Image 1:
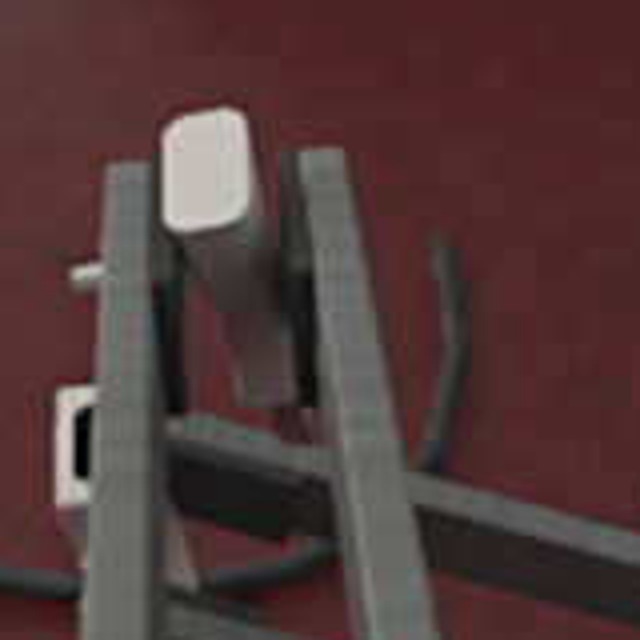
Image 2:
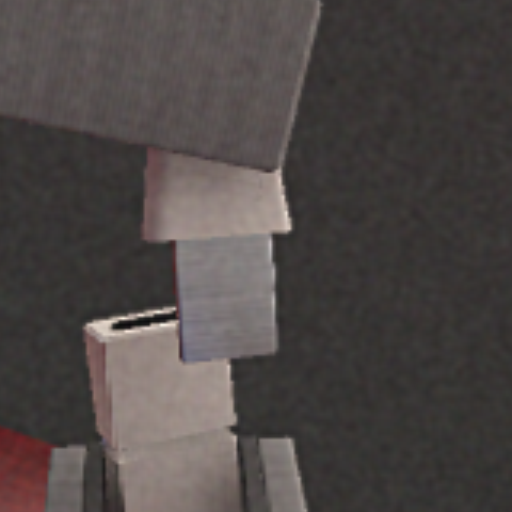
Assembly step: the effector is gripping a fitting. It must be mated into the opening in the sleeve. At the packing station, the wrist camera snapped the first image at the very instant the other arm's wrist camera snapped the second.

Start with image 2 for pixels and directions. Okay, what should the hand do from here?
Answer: Tilt the fitting's rear end 2° left and 8° toward the camera, pivoting on its leading end. Move the fitting 6 mm left and 16 mm away from the camera. Then slide it straight in.
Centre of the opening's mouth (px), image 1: (94, 441)
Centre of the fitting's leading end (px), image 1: (295, 412)
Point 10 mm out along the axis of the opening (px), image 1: (71, 380)
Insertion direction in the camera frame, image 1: [0.10, 0.62, 0.78]
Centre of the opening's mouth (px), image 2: (153, 319)
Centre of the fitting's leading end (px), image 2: (224, 356)
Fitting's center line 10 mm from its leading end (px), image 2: (216, 225)
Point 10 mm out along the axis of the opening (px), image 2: (140, 208)
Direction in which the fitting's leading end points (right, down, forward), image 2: [0.06, 0.97, 0.21]
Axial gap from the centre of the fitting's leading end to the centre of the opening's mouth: 1 mm
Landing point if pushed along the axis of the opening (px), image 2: (224, 362)
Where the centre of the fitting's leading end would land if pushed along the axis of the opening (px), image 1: (295, 415)
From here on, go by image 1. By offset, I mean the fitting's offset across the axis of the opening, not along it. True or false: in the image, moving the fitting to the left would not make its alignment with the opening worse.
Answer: True
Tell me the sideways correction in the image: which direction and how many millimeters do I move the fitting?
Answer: Left, 17 mm
